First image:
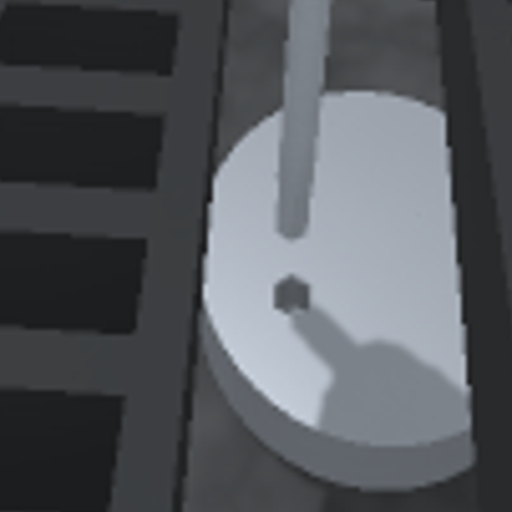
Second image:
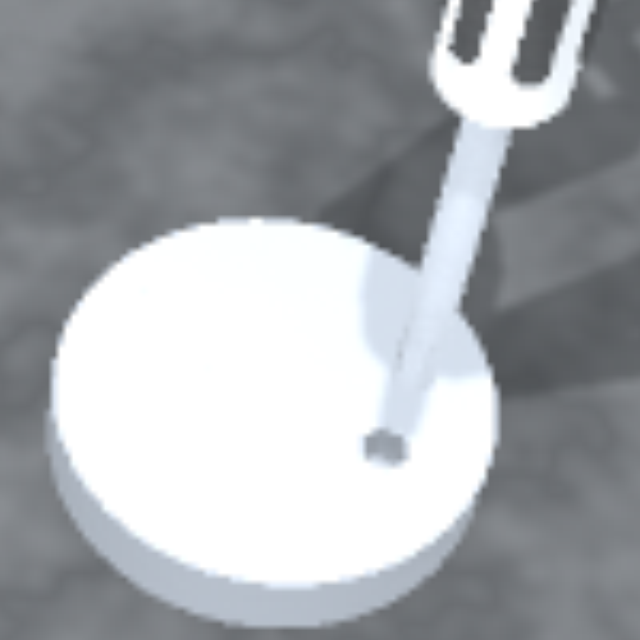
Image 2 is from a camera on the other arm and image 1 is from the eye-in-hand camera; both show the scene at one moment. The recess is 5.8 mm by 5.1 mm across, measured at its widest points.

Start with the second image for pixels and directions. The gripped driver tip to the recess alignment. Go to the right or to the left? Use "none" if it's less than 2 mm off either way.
none

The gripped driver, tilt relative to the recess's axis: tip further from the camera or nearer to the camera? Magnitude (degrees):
0°

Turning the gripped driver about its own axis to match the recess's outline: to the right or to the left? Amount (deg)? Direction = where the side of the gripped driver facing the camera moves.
Hard to tell from this view: probably between 23° left and 11° right. I'd look again from closer, or from another side.

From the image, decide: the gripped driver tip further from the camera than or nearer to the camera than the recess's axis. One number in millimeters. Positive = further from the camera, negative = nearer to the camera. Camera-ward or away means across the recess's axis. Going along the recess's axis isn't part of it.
-0.7

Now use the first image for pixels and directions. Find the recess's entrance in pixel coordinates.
[292, 295]

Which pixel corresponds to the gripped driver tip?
[291, 225]

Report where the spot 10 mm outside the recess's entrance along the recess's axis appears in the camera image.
[296, 250]

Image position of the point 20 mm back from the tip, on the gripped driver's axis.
[299, 127]

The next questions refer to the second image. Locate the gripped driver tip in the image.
[413, 377]

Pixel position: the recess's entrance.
[385, 446]

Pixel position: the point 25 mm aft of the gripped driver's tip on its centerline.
[452, 243]

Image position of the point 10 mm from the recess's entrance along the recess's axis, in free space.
[399, 399]

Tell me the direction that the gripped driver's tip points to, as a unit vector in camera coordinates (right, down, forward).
[-0.04, 0.52, 0.85]

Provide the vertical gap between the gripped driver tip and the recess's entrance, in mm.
15.6

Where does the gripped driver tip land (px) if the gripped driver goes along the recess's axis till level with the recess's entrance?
[391, 452]

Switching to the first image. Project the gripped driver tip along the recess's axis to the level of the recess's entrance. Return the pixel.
[285, 295]

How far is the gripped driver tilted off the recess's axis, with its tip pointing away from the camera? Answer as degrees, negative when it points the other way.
0
